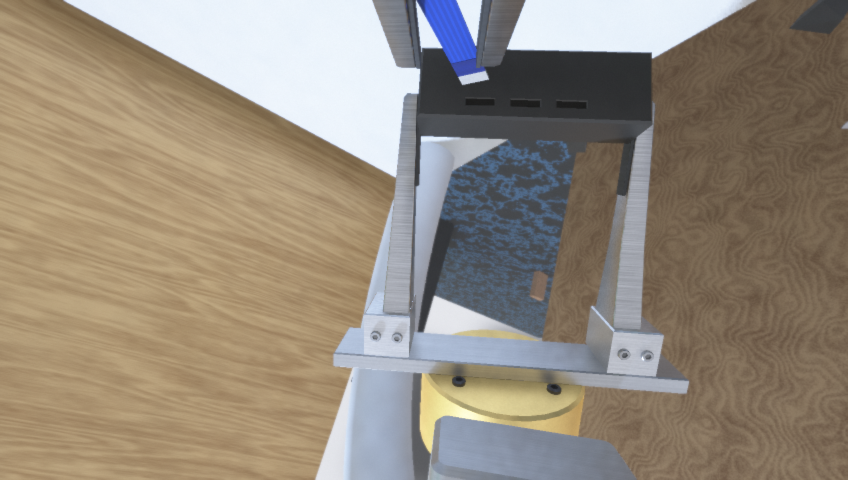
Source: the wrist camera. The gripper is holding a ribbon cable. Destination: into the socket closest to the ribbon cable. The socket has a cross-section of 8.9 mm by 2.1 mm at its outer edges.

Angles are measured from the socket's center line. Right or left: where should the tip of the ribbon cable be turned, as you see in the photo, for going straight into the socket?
left
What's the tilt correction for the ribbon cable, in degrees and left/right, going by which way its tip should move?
20° left
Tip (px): (475, 80)
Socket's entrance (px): (480, 101)
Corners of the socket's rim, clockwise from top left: (465, 97), (494, 98), (494, 105), (465, 104)
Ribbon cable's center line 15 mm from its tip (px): (459, 47)
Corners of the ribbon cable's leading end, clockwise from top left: (462, 82), (488, 77), (488, 79), (462, 84)
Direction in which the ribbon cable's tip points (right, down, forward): [0.39, 0.16, 0.91]
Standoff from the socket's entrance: 12 mm
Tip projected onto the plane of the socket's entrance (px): (472, 101)
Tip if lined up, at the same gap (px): (483, 81)
